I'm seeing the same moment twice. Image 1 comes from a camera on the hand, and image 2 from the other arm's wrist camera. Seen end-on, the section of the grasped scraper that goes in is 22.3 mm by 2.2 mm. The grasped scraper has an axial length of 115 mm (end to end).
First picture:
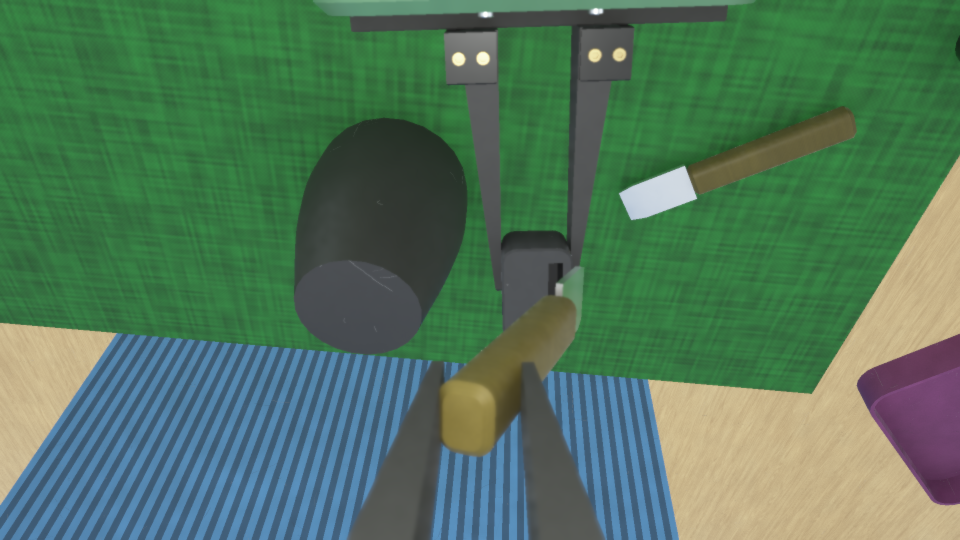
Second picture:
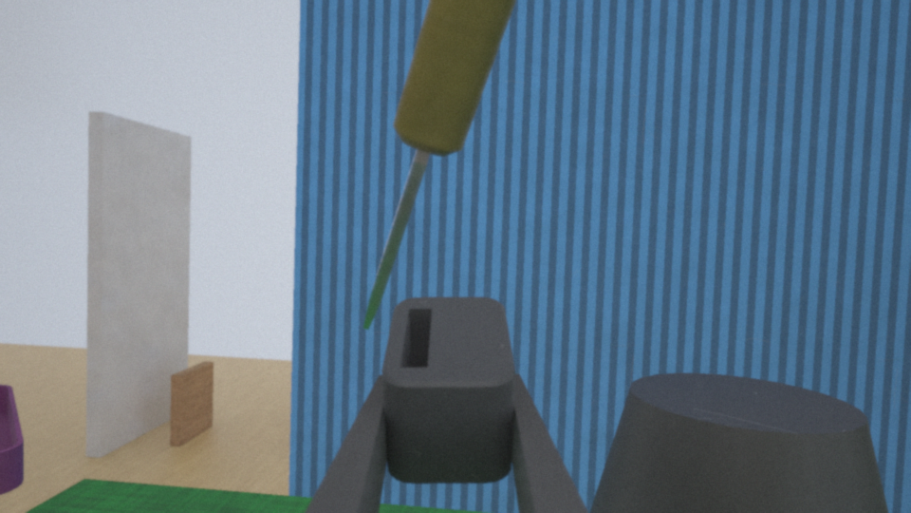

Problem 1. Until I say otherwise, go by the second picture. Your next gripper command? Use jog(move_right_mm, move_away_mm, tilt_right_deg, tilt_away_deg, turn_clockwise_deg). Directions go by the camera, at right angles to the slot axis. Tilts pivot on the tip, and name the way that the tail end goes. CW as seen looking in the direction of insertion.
jog(8.7, 4.2, -18, 11, -2)
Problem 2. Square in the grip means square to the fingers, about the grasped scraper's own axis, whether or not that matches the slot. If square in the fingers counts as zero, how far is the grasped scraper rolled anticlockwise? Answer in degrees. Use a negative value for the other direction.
-1
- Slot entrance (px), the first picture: (555, 295)
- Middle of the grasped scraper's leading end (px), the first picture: (581, 293)
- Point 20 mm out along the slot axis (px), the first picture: (560, 316)
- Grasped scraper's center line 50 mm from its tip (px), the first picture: (545, 331)
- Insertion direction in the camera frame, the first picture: [0.02, -0.34, 0.94]
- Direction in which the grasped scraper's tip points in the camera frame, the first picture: [0.35, -0.19, 0.92]
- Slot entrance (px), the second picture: (417, 335)
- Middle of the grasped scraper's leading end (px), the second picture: (374, 300)
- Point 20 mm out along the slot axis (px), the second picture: (414, 249)
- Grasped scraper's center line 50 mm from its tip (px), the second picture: (452, 61)
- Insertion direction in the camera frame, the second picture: [0.01, 0.93, 0.38]
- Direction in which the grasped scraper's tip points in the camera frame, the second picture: [-0.32, 0.81, 0.49]
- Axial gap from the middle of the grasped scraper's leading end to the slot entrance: 11.0 mm
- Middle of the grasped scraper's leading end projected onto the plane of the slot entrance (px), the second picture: (376, 348)
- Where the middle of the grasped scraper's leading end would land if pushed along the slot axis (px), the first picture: (577, 282)
